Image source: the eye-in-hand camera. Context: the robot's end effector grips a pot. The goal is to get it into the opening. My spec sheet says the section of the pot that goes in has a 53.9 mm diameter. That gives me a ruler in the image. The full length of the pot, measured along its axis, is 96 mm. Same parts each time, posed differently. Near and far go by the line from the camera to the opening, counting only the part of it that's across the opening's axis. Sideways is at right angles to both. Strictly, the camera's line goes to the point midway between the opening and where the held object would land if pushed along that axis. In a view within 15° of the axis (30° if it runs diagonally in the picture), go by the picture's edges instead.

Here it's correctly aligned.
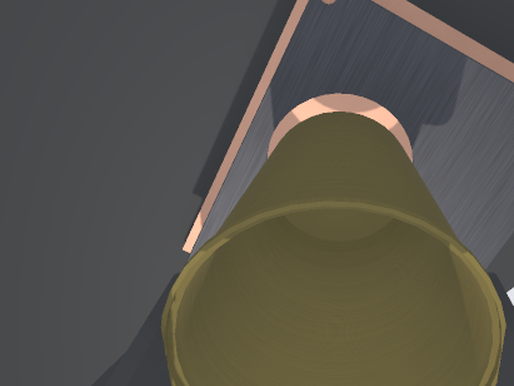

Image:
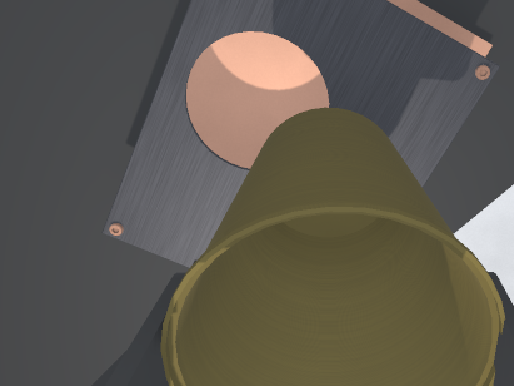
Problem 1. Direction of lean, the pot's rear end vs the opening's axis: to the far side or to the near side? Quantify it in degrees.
far side, 0.4°
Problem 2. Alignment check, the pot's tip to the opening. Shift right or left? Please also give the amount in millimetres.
left, 33.2 mm
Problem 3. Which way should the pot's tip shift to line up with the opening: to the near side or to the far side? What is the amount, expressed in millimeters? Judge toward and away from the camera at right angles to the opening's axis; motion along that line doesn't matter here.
near side, 10.5 mm
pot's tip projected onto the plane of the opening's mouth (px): [329, 147]
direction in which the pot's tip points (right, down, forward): [-0.07, -0.45, 0.89]
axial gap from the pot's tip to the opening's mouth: 32.0 mm

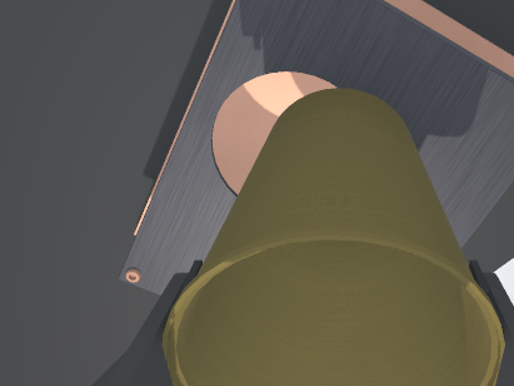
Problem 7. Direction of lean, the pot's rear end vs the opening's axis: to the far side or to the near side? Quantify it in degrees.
far side, 5.2°
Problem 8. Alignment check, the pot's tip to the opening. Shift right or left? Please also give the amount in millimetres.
left, 18.2 mm
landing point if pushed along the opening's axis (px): [340, 154]
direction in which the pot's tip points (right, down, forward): [-0.02, -0.55, 0.84]
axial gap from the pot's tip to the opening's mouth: 2.6 mm

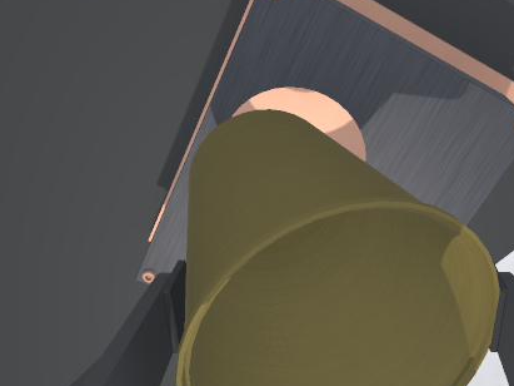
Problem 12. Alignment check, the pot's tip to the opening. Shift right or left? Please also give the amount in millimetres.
right, 8.5 mm
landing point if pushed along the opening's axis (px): [272, 156]
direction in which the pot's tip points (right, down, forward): [-0.35, -0.42, 0.83]
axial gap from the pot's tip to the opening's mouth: 23.5 mm

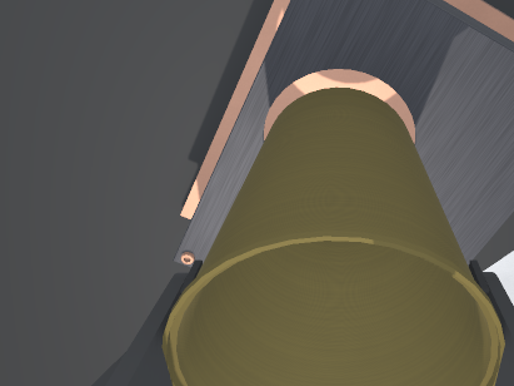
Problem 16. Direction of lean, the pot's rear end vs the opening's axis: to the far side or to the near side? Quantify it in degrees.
0.0°
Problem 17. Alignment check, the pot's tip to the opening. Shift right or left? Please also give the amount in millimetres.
0.0 mm
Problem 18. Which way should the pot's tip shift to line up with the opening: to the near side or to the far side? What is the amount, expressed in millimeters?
far side, 0.5 mm
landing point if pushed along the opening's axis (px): [339, 141]
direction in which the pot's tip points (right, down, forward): [-0.02, -0.55, 0.83]
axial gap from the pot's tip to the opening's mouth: 11.9 mm

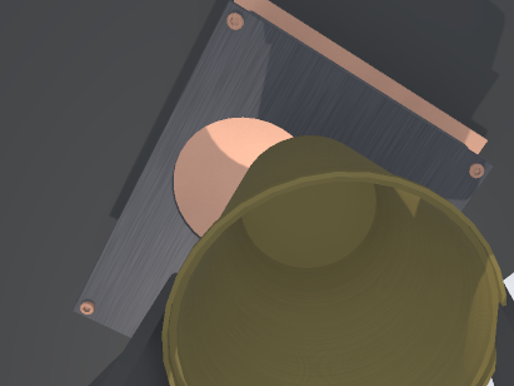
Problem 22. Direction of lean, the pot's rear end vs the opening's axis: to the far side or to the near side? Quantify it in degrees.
near side, 4.7°
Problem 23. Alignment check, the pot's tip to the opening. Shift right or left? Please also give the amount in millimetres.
left, 25.3 mm
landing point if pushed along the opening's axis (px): [311, 194]
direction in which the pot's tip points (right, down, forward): [-0.16, -0.29, 0.94]
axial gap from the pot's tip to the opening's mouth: 13.0 mm

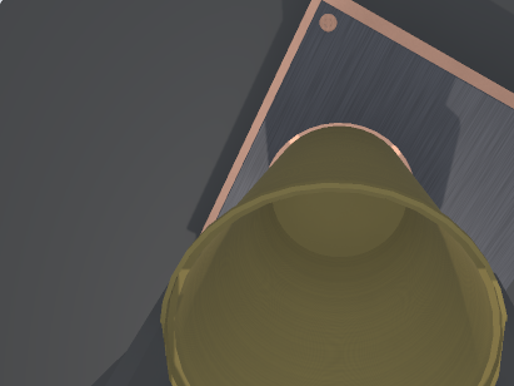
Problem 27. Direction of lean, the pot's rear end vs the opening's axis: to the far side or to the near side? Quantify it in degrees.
0.0°
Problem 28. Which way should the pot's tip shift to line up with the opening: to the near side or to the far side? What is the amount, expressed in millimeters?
far side, 2.1 mm
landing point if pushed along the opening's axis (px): [339, 193]
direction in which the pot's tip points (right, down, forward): [-0.02, -0.34, 0.94]
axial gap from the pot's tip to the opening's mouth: 2.1 mm

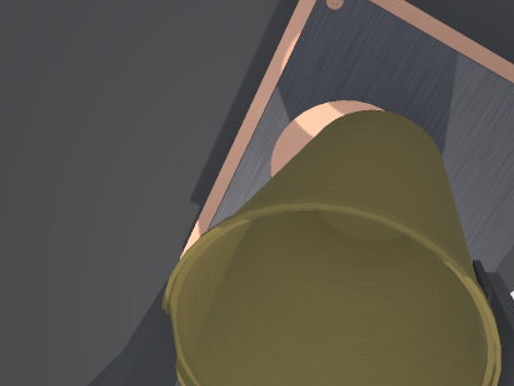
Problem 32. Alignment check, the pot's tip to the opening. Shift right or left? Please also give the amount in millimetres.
left, 10.5 mm
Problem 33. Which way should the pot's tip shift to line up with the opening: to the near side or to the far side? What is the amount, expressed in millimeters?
far side, 0.7 mm
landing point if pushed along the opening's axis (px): [371, 168]
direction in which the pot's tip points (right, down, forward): [0.13, -0.43, 0.89]
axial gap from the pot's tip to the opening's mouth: 10.8 mm
